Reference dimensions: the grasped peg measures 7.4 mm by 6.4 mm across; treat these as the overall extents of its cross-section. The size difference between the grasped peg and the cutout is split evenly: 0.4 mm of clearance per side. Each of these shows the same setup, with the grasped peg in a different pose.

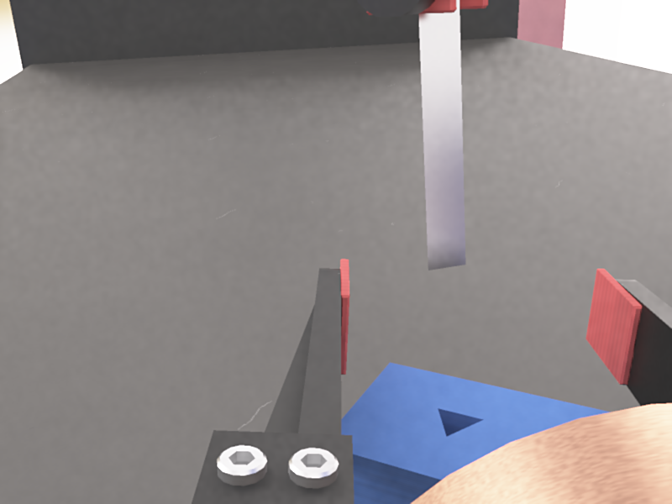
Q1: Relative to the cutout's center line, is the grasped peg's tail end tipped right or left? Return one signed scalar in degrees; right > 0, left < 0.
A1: -3

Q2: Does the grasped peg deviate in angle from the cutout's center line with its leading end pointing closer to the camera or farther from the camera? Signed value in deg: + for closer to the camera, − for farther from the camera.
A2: 8

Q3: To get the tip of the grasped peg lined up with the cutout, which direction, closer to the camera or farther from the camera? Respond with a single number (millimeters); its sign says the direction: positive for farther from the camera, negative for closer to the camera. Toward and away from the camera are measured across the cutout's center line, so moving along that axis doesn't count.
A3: -8.0

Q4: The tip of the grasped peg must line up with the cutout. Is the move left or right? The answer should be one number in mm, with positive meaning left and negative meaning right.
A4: -3.3

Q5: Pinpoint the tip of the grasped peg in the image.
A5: [441, 265]

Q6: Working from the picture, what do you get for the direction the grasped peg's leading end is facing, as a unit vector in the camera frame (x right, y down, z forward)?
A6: [0.06, 0.97, 0.23]

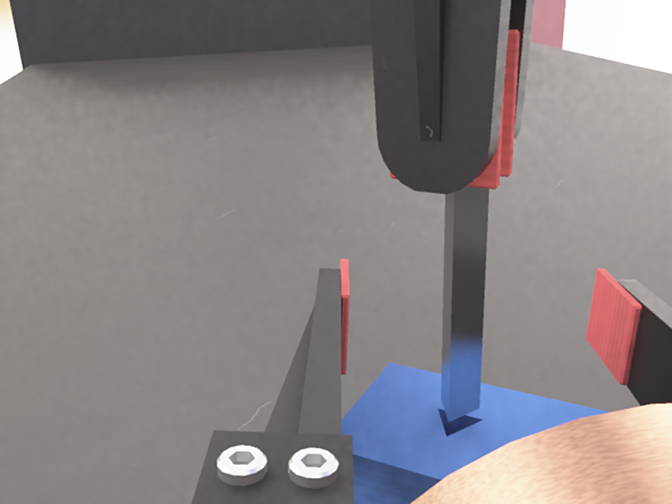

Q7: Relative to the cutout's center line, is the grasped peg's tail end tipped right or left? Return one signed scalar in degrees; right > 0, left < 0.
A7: 0

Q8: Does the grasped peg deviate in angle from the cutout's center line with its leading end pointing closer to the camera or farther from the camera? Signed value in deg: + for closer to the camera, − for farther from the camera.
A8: 0

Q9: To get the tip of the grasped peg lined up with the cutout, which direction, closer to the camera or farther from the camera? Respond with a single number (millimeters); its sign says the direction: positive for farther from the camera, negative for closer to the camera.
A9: 0.0

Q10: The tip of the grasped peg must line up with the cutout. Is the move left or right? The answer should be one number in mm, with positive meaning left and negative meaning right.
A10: 0.0

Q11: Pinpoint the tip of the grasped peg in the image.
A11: [456, 409]

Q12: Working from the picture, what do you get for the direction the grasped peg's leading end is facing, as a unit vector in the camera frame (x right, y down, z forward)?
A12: [0.04, 0.93, 0.37]

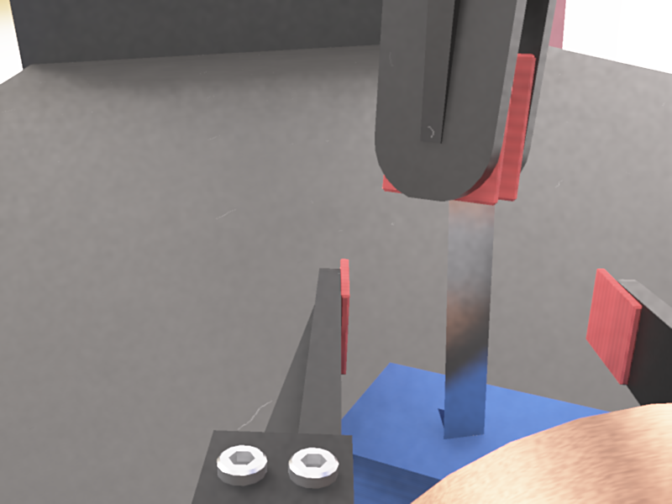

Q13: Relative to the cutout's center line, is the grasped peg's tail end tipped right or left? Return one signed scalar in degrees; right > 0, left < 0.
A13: 0

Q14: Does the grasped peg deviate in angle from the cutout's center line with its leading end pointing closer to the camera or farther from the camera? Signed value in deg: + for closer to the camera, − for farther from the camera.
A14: 0

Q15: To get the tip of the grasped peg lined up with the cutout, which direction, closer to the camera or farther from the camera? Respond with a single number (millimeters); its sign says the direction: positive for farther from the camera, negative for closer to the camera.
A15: 2.8

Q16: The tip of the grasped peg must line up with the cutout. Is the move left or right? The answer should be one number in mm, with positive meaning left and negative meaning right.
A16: 0.8

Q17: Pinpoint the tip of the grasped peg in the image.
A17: [460, 429]

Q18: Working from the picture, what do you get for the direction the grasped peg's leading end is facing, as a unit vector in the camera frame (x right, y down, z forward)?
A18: [0.04, 0.93, 0.37]

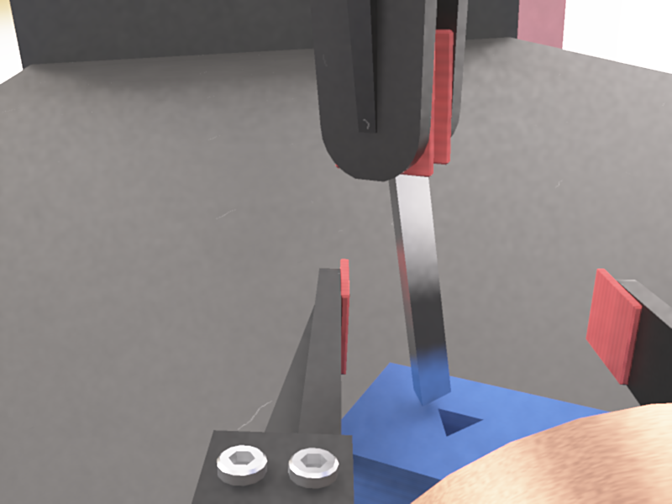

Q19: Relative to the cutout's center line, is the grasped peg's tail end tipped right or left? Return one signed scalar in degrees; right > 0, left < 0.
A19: -7

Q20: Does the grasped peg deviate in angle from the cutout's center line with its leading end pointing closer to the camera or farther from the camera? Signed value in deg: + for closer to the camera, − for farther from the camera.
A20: 6

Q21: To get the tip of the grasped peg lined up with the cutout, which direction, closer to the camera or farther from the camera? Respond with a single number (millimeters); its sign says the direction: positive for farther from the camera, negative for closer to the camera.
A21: -3.8

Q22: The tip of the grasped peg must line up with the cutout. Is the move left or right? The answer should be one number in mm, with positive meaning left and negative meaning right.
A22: -5.0

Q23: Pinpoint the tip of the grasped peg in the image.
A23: [429, 396]

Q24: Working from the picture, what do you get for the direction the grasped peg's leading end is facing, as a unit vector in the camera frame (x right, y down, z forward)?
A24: [0.14, 0.96, 0.25]

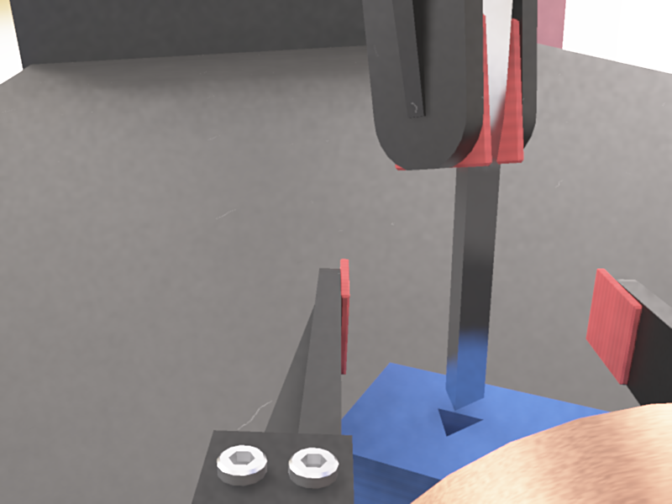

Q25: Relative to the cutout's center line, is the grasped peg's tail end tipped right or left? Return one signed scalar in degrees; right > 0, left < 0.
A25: 1

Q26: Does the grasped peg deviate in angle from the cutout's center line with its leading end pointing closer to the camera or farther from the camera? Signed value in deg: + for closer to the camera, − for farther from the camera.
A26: 1

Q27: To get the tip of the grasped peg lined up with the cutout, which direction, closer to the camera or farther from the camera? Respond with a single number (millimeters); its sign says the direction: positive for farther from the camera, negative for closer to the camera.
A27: -2.7

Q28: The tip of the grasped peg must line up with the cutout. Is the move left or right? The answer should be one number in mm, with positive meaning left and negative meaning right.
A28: 0.9

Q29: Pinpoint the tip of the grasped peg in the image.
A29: [461, 399]

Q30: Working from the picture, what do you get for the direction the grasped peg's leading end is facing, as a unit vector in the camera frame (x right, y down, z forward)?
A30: [0.01, 0.94, 0.35]

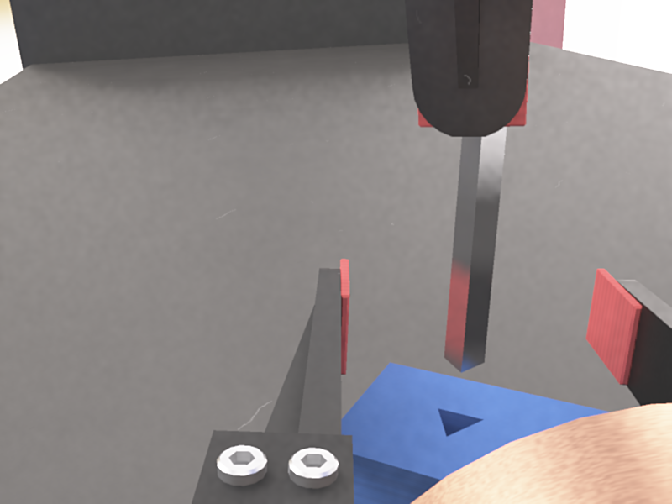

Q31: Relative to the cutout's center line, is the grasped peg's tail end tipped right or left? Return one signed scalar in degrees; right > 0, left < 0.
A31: 3

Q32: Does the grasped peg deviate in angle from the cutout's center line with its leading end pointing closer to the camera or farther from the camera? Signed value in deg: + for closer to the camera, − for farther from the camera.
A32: 9

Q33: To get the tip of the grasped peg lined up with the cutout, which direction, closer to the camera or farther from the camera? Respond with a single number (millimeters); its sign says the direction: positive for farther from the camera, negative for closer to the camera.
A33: -3.5

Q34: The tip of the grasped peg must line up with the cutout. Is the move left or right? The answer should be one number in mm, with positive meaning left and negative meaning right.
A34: 1.0

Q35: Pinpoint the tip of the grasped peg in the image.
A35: [463, 364]

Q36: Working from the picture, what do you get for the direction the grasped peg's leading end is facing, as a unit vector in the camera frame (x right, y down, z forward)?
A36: [-0.04, 0.97, 0.23]

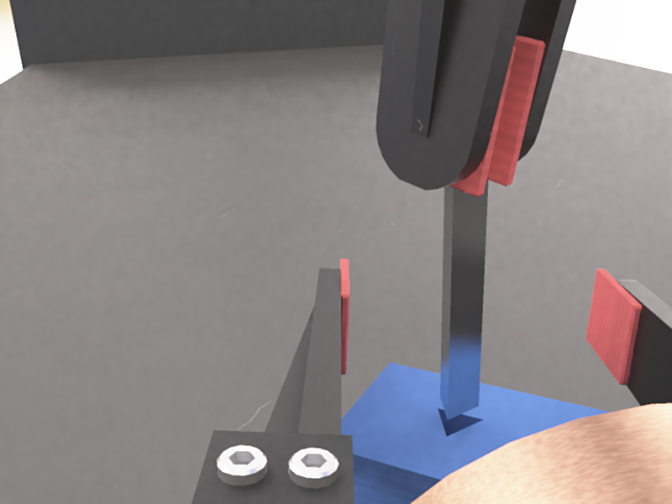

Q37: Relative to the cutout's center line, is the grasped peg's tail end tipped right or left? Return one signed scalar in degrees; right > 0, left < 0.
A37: 0

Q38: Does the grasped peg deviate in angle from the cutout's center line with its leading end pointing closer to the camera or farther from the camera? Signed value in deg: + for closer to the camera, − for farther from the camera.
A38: 0

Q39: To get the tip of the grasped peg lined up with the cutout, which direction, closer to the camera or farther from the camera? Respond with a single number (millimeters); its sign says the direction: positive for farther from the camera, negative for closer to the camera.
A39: -0.1

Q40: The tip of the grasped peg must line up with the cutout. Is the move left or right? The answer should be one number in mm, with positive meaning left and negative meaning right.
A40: -0.2

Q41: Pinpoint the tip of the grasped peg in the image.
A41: [455, 407]

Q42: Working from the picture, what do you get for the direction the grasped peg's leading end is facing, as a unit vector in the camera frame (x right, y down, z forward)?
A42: [0.04, 0.93, 0.37]

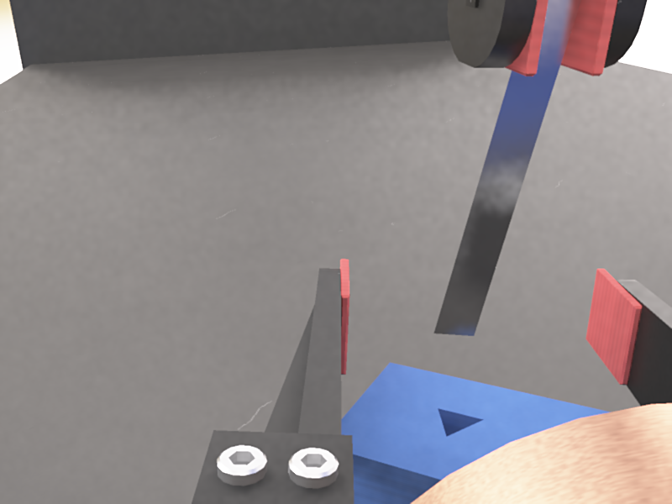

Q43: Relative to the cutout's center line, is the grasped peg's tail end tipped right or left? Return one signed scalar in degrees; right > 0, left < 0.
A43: 14

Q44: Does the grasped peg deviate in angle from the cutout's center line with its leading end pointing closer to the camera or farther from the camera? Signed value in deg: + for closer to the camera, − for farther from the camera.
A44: 2

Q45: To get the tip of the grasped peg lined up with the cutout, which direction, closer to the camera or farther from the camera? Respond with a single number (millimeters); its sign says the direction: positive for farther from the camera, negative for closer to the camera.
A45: 4.2

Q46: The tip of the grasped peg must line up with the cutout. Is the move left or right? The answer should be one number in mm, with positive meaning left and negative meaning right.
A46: -1.6

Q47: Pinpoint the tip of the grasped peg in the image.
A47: [449, 328]

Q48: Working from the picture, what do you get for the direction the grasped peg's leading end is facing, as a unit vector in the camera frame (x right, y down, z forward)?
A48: [-0.21, 0.91, 0.36]
